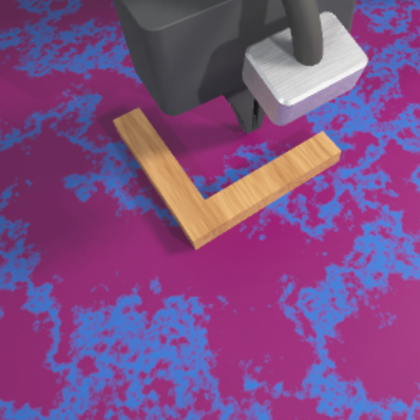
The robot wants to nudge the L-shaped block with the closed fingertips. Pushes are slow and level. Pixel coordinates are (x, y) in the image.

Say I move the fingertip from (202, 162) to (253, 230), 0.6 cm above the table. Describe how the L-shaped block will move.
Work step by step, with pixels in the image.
In the image, it goes mostly down.
The center of mass is at (216, 176).
The push's line passes through the center of mass.
Pushing down, through the center of mass, slides it with almost no turn.
Answer: It slides along with almost no turn.
